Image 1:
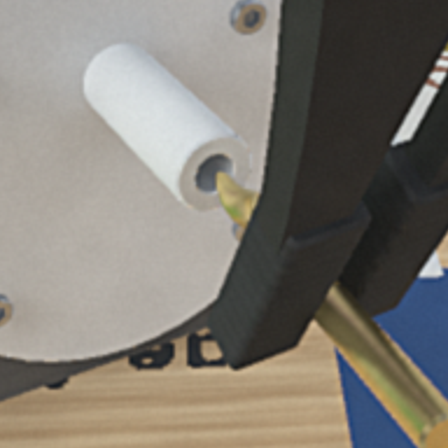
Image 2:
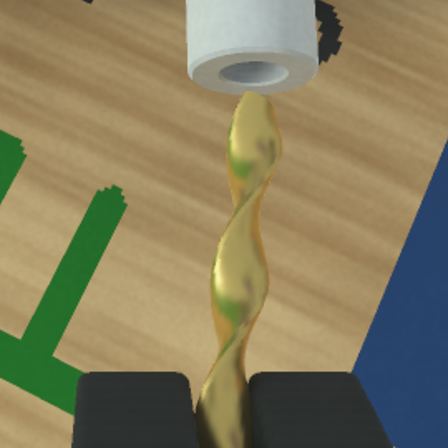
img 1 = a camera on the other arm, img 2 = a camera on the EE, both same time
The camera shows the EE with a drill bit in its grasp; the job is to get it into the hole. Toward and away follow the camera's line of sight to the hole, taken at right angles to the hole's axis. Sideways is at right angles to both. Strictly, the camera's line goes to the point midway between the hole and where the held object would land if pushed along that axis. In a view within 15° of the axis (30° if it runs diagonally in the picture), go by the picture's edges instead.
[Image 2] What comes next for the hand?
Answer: Swing the drill bit's tail end 8° right and 9° farther from the camera, pivoting on its leading end. Move the drill bit 1 mm closer to the camera. Then push it straight in.
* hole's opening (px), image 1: [215, 174]
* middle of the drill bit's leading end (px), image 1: [227, 185]
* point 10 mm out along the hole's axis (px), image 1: [250, 208]
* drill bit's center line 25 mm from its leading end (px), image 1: [297, 266]
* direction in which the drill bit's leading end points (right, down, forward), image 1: [-0.38, -0.42, 0.82]
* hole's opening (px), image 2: [253, 74]
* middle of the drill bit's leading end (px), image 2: [259, 104]
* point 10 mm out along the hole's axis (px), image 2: [257, 177]
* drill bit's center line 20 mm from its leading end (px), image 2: [236, 310]
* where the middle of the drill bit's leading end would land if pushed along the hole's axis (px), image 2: [257, 76]
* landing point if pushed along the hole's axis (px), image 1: [218, 175]
